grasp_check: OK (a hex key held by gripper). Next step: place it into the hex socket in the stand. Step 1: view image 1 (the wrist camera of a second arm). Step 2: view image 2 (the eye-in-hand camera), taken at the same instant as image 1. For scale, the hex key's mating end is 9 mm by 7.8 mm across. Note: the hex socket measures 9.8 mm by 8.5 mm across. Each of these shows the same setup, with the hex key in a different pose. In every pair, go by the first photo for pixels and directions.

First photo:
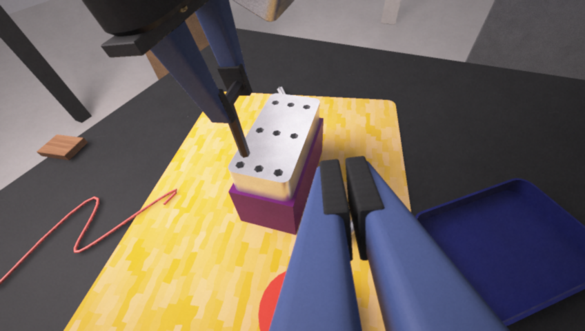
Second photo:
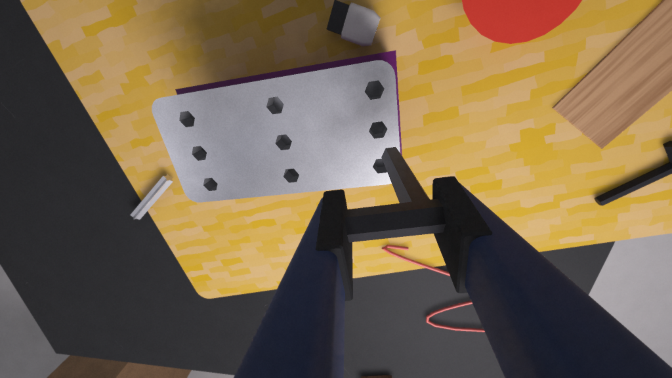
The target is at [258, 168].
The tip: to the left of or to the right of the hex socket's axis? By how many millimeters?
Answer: 8.6 mm left

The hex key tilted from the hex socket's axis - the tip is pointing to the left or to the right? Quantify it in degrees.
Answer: 2° right

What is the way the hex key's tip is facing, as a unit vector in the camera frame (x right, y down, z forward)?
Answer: [0.08, 0.59, 0.80]

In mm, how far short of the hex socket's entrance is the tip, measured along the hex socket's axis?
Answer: 23.0 mm

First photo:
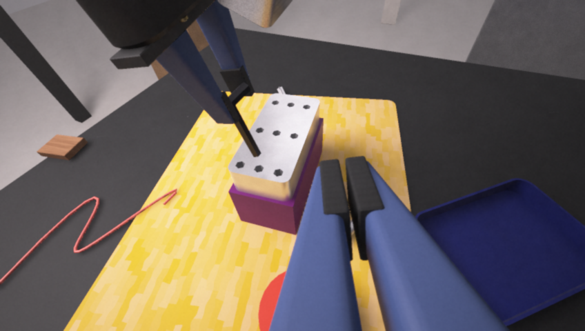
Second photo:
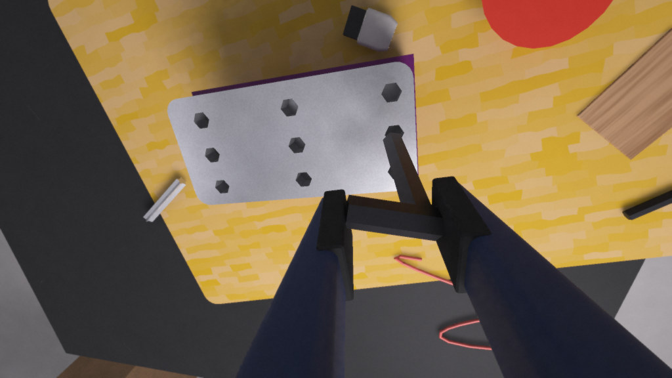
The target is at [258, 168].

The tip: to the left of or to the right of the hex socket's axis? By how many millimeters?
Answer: 1.4 mm right

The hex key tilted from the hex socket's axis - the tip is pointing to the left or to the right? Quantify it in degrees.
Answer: 11° right

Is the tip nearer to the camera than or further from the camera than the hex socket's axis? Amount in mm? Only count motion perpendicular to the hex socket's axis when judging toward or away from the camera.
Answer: 0.8 mm further

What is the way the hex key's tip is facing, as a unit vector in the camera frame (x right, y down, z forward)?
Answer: [0.25, 0.60, 0.76]

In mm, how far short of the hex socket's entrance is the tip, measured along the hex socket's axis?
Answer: 19.3 mm

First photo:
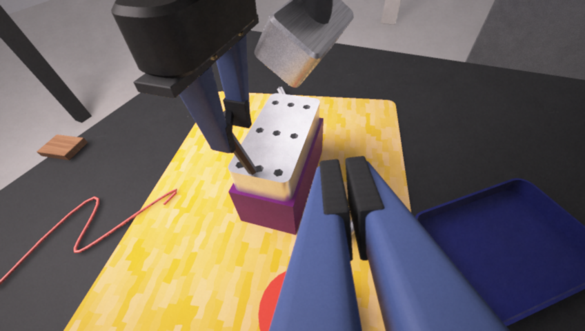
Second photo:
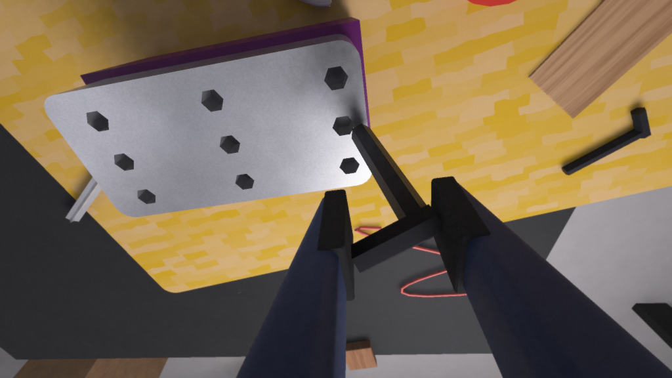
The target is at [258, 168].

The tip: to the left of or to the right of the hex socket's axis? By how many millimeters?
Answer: 6.2 mm left

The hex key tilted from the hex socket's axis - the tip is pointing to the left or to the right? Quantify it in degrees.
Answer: 11° right

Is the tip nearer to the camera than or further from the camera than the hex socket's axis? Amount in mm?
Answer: 4.0 mm nearer

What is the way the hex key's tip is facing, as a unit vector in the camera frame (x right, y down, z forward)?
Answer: [0.22, 0.52, 0.83]

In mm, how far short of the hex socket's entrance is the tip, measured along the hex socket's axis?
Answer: 3.1 mm

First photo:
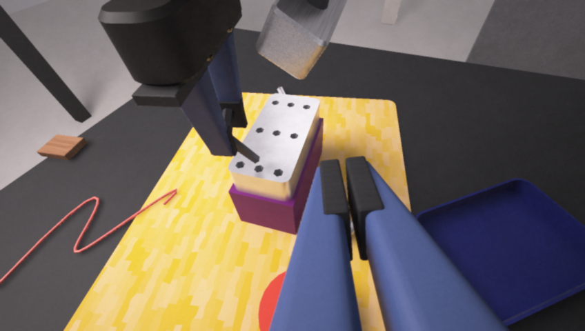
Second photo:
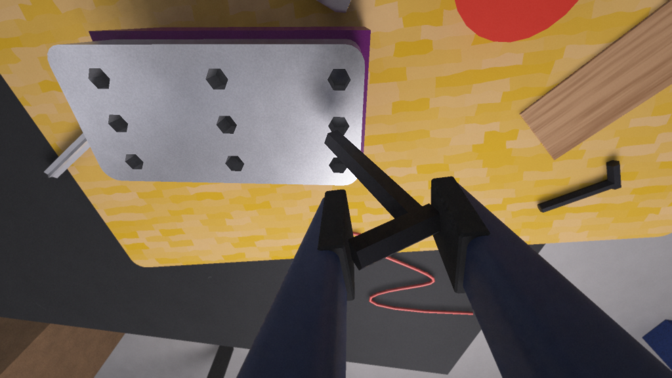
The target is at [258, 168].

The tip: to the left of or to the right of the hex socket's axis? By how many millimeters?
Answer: 0.6 mm left

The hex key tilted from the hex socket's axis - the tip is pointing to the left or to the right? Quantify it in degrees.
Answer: 17° right

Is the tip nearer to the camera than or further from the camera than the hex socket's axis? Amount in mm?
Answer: 2.8 mm further

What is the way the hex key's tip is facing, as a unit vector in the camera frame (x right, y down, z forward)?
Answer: [0.25, 0.26, 0.93]

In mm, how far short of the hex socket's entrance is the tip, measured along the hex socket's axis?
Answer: 11.0 mm

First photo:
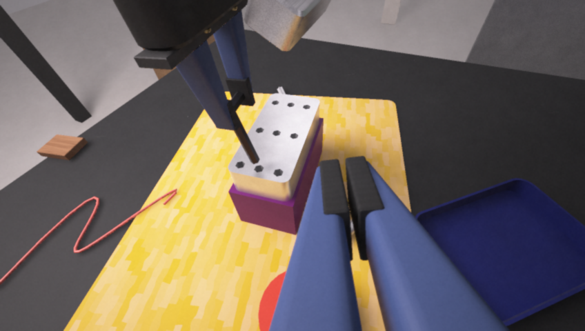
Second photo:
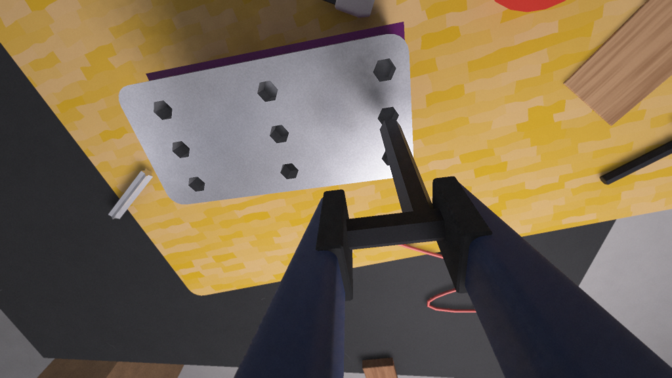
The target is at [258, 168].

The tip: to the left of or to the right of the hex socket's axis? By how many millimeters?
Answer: 1.3 mm left

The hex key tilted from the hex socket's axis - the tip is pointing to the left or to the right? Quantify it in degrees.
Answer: 10° right

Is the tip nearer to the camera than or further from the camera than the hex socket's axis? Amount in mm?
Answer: 1.5 mm further

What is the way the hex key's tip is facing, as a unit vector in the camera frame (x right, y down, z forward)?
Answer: [0.25, 0.66, 0.71]

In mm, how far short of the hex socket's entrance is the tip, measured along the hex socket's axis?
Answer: 9.9 mm
